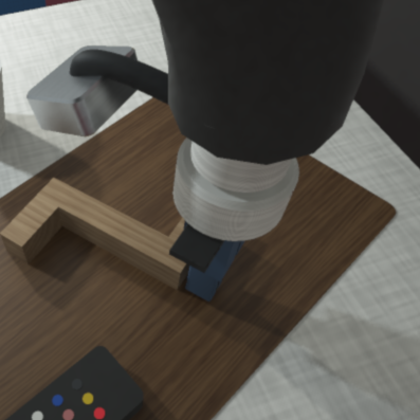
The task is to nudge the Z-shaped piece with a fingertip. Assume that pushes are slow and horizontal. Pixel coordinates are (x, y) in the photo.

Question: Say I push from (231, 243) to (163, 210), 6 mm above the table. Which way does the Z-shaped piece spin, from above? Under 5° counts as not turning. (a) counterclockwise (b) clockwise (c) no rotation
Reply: a

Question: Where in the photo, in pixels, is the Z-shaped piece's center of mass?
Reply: (112, 231)

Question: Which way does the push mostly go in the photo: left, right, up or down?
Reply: left
